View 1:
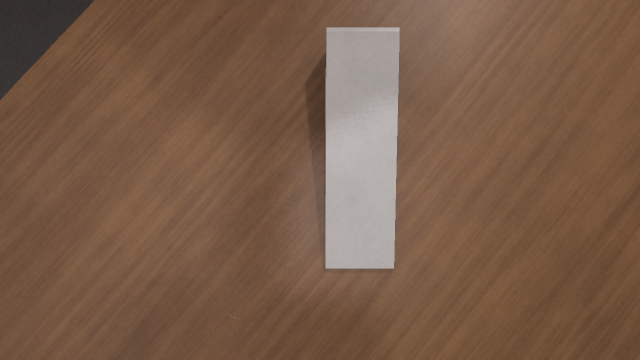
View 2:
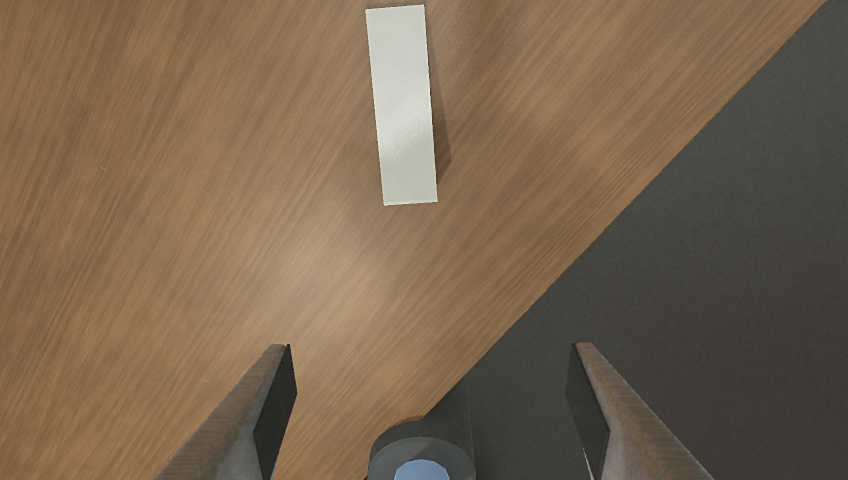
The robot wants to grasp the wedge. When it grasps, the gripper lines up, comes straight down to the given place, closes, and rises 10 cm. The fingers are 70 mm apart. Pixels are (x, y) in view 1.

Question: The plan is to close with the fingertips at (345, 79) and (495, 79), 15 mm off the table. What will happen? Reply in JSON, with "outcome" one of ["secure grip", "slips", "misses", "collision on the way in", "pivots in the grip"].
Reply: {"outcome": "collision on the way in"}
